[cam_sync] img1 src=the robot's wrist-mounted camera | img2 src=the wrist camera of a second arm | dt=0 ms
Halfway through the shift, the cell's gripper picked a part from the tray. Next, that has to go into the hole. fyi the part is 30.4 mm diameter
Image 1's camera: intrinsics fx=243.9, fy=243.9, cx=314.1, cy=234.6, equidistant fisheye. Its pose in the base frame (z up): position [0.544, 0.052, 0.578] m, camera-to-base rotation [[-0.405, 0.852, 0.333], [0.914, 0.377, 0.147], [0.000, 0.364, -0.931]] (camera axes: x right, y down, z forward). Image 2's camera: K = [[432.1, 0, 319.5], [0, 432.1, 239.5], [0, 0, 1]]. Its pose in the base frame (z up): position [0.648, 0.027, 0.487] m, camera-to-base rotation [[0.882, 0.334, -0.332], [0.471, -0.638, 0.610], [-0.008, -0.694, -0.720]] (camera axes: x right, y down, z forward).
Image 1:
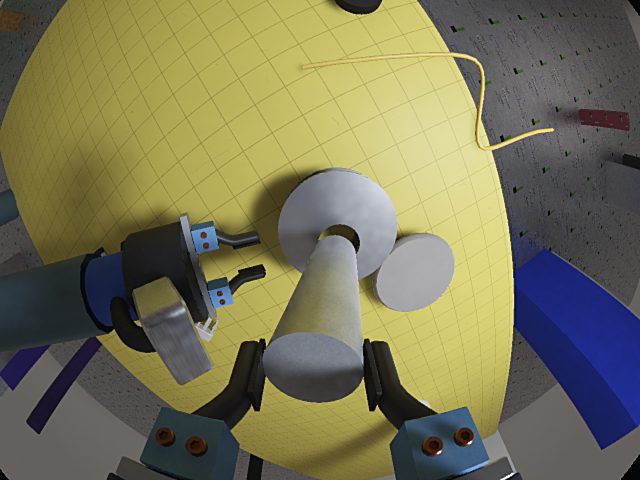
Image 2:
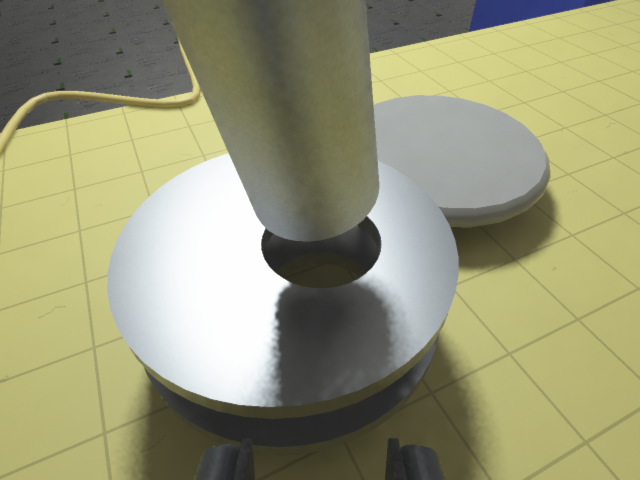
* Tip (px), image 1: (334, 255)
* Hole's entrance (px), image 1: (339, 244)
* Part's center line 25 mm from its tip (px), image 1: (332, 268)
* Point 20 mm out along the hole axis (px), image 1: (341, 255)
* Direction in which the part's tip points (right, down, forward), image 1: [0.13, -0.22, 0.97]
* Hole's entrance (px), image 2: (321, 240)
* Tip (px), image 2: (314, 189)
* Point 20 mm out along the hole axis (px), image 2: (320, 184)
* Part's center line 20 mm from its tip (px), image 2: (297, 121)
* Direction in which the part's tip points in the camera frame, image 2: [0.16, 0.59, 0.79]
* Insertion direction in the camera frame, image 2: [0.01, 0.69, 0.72]
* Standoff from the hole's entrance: 22.8 mm
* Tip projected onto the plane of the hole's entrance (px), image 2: (316, 254)
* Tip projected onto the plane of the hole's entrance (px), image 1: (332, 243)
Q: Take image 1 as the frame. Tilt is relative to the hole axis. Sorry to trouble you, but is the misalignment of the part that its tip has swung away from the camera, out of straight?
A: Yes
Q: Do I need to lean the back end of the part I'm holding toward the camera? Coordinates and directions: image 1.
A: No.
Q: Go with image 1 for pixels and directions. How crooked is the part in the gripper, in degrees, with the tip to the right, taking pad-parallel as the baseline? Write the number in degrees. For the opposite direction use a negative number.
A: 8
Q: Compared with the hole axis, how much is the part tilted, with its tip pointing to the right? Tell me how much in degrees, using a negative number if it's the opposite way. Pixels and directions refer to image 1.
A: 6
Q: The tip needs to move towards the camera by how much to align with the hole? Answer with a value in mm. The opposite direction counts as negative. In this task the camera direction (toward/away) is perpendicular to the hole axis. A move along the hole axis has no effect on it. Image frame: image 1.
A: -2.1
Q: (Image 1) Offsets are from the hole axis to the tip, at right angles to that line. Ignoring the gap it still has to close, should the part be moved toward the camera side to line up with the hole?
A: No
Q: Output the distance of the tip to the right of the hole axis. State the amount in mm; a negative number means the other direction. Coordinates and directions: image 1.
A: -5.1
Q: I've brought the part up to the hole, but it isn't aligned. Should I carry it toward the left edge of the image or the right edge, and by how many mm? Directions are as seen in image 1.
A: The right edge, 5.1 mm
